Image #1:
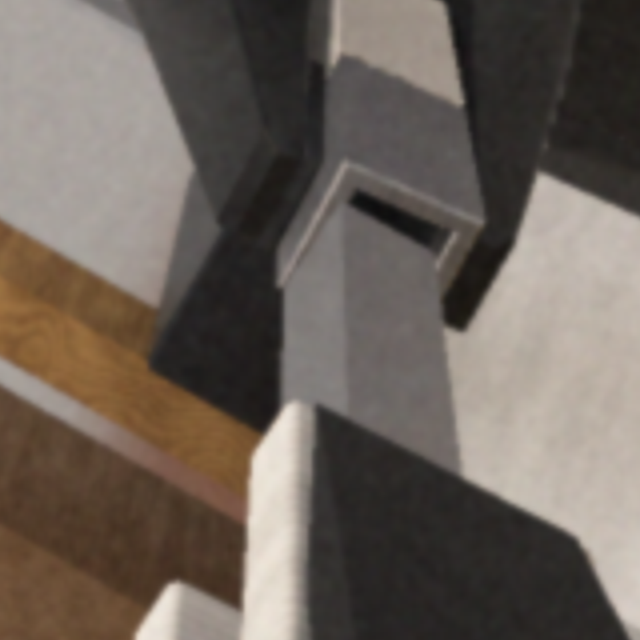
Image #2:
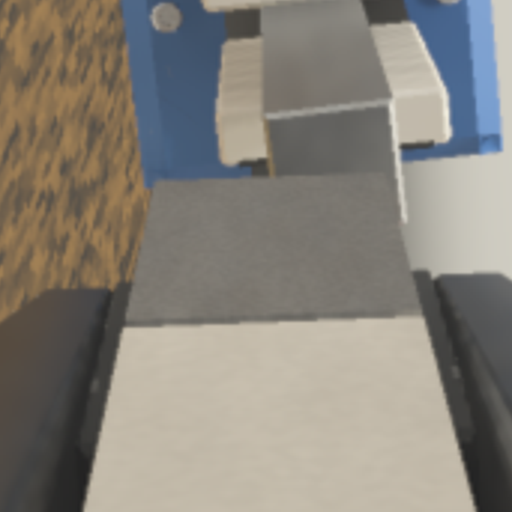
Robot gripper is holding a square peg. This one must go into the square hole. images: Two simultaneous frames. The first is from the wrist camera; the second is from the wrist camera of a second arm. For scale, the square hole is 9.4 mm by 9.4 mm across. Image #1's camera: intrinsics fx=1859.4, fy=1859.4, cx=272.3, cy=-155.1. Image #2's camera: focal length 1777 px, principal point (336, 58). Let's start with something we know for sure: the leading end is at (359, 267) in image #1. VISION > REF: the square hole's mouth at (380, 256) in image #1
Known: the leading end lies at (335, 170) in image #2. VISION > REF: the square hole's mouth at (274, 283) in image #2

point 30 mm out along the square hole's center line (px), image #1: (395, 461)
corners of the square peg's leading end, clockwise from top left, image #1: (341, 199), (434, 250), (376, 333), (284, 283)
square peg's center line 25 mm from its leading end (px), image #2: (322, 88)
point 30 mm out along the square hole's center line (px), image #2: (270, 156)
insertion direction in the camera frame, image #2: [0.04, 0.20, -0.98]
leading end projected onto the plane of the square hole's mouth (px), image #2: (343, 221)
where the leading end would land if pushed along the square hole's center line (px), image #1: (356, 201)
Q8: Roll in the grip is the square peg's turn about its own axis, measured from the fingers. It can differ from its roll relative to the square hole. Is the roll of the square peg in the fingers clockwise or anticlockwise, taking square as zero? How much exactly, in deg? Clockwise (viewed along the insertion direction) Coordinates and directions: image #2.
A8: 1° clockwise
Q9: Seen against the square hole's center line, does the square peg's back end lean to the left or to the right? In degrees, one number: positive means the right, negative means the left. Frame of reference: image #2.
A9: 0
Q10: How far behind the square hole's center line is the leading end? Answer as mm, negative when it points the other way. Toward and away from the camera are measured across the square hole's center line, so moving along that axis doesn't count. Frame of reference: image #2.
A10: -3.5
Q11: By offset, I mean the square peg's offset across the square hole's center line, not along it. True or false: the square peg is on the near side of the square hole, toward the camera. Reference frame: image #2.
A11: True
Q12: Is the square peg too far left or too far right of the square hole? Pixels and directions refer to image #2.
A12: right
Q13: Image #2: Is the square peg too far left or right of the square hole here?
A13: right
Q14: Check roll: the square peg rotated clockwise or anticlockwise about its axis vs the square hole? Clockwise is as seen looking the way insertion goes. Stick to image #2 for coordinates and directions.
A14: clockwise
